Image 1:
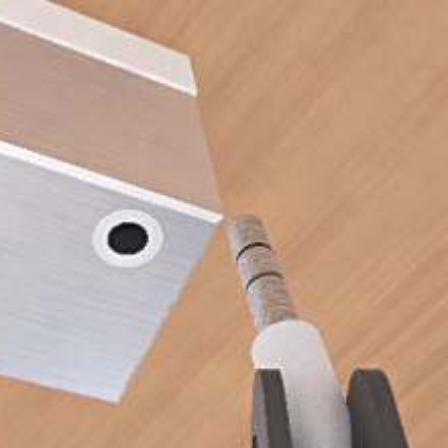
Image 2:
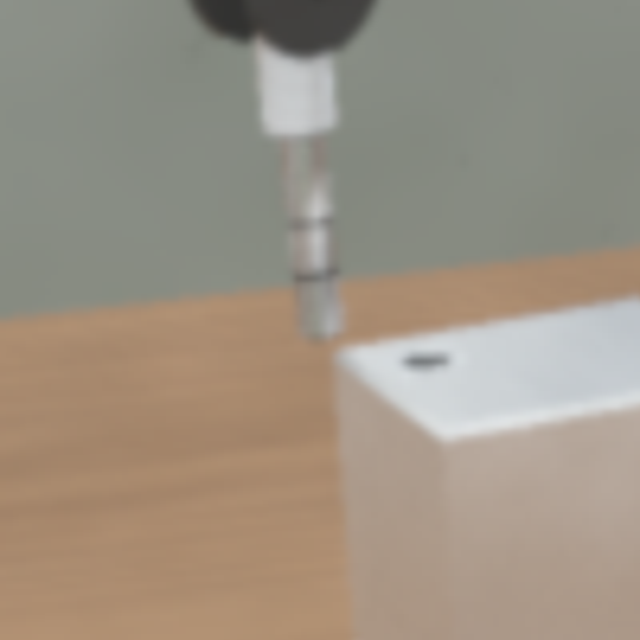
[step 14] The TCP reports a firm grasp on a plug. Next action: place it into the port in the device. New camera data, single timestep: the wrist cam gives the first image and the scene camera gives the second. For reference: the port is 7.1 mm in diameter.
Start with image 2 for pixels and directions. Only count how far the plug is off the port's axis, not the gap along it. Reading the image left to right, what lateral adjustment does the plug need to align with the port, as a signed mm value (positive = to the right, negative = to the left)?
+14 mm
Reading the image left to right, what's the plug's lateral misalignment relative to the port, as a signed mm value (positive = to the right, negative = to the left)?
-14 mm
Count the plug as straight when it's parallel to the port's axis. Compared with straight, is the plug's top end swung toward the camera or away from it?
The top end is swung away from the camera.
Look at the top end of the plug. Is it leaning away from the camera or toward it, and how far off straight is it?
Away from the camera, 2 degrees
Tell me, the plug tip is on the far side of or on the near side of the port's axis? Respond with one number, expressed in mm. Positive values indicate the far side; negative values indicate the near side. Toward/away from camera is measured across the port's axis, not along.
13
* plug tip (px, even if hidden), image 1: (244, 226)
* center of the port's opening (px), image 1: (127, 238)
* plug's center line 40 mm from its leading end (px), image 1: (303, 396)
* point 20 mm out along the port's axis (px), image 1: (136, 315)
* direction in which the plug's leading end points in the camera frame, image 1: [-0.15, -0.65, 0.74]
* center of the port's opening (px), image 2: (425, 361)
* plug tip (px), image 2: (321, 337)
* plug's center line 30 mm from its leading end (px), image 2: (300, 127)
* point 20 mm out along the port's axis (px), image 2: (416, 219)
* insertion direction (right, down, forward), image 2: [0.11, 0.89, 0.44]
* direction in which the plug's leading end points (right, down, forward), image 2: [0.13, 0.91, 0.40]
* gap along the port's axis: 1 mm
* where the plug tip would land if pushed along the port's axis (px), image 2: (322, 344)
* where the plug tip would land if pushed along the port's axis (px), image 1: (243, 222)
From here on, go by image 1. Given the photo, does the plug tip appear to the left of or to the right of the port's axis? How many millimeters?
right, 19 mm
